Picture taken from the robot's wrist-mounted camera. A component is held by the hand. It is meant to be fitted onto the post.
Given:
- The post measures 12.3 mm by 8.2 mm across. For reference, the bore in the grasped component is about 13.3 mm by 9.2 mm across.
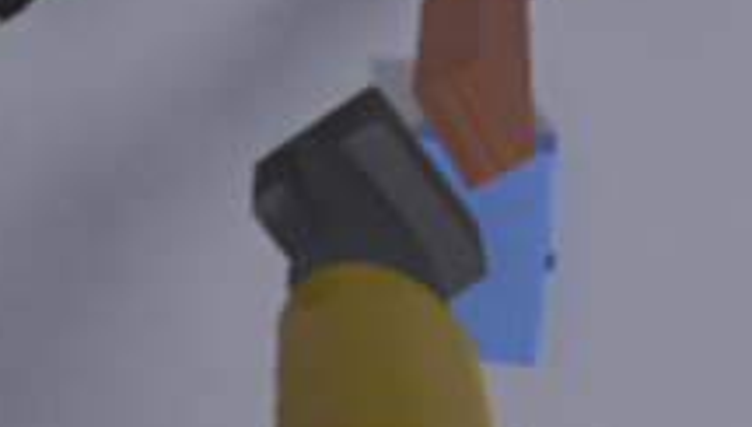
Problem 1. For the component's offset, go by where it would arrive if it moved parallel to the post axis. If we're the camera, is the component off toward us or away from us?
away from us
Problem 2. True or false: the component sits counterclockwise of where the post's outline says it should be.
True.
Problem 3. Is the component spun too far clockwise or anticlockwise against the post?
anticlockwise
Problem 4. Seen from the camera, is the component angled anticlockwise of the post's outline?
Yes
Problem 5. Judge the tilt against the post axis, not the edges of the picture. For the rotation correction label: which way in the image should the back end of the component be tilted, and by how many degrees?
Left, 4°
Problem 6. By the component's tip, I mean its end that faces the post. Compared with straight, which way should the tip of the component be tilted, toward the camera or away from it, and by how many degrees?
Toward the camera, 3°
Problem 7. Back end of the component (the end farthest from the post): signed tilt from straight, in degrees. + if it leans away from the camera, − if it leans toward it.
-3°
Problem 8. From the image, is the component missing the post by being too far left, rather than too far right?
Yes
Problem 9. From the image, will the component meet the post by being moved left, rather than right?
No
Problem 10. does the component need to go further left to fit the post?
no
